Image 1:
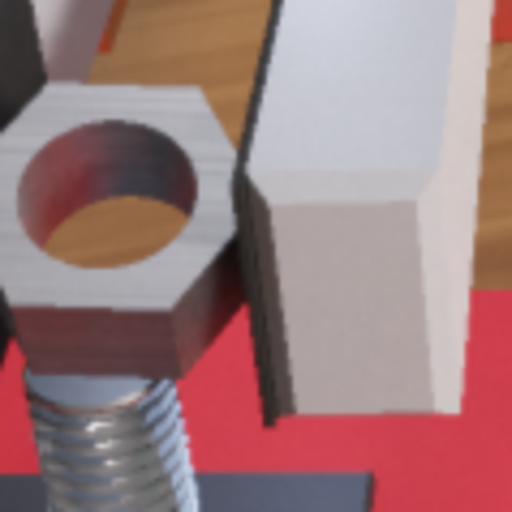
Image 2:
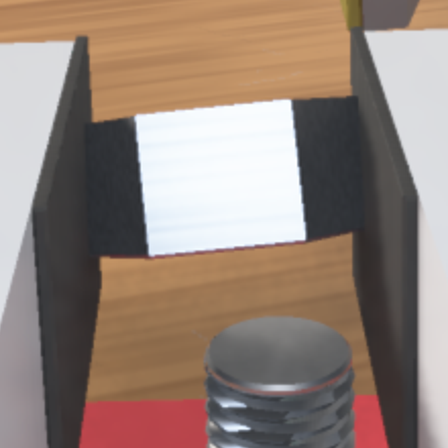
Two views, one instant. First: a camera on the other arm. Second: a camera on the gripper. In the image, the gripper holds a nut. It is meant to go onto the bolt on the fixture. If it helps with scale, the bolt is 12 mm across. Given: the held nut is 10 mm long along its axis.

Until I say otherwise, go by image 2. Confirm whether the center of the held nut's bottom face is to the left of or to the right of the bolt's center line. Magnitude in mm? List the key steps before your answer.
Leading end at (230, 243), bolt at (278, 349)
Gap along the axis ≈ 9.0 mm
Pushed straight on, it lands at (233, 349)
Its miss has a component of 44.8 px to the left
Scale that way ≈ 12.82 px/mm
Offset = 44.8 / 12.82 = 3.5 mm
So: Left, 3.5 mm
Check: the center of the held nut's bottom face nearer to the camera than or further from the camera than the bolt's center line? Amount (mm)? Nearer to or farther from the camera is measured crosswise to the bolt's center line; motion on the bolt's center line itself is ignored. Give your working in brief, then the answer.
Image 2: leading end at (230, 243), bolt at (278, 349)
Image 1: leading end at (124, 268), bolt at (96, 361)
Let g be the gap along the axis, d the offset away from image 2's camera, and s the offset to the right in image 2
s ≈ -3.5 mm
In image 2 it looks 7.9 mm out along the axis: 0.88 g + 0.48 d + 0.01 s = 7.9
In image 1 it looks 6.5 mm out along the axis: 0.8 g - 0.58 d + 0.18 s = 6.5
Solving: g = 9.0 mm, d = 0.1 mm
So: Further, 0.1 mm
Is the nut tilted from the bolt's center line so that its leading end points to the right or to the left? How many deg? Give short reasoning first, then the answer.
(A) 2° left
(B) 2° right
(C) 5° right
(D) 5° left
Leading end at (230, 243)
10 mm back along its center line: (216, 113)
If it were straight, that would be at (226, 120)
The difference has a component of 10.4 px to the left
At about 13.14 px/mm, that's 10.4 / 13.14 = 0.8 mm
Its back end leans asin(0.8 / 10) = 5° that way, so its leading end points to the right
So: C
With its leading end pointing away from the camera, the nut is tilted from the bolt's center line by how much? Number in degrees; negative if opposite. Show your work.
If it were straight, the nut would be seen about 65° from end-on
It's seen about 87° from end-on
Its back end leans 87 - 65 = 22° further from the camera, so its leading end points nearer to the camera
So: -22
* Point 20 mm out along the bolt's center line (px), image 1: (55, 146)
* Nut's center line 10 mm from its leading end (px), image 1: (107, 194)
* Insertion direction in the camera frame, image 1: [0.06, 0.83, 0.56]
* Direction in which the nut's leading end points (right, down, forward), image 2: [0.10, 0.99, -0.11]
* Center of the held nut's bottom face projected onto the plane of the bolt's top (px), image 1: (140, 361)
